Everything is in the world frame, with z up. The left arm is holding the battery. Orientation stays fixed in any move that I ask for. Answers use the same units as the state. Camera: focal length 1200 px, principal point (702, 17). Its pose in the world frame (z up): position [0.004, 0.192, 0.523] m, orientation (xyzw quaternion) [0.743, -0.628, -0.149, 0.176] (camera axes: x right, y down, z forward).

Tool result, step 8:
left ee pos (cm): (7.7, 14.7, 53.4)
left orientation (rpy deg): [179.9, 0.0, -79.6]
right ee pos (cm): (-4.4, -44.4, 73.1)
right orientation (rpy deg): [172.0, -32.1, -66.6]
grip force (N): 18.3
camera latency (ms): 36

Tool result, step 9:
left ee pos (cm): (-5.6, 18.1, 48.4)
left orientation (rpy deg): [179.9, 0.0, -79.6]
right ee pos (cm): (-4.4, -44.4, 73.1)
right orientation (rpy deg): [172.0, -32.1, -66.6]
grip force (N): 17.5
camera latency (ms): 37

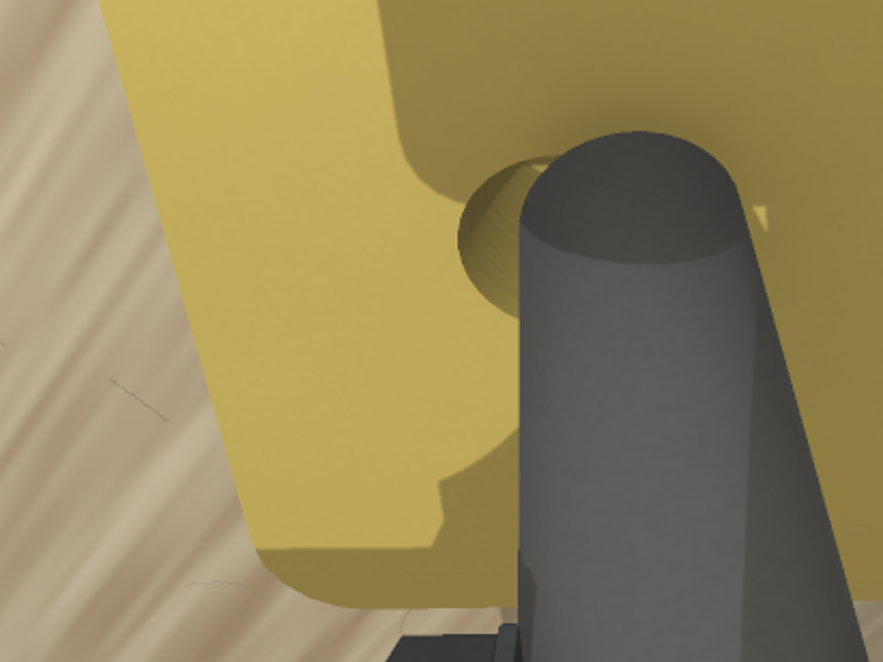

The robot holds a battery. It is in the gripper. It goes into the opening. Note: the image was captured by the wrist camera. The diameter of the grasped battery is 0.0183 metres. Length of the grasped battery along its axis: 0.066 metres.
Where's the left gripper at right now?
(-5.6, 18.1, 48.4)

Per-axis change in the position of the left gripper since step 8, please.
(-13.3, 3.4, -5.0)

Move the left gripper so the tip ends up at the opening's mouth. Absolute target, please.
(-6.2, 18.6, 48.0)
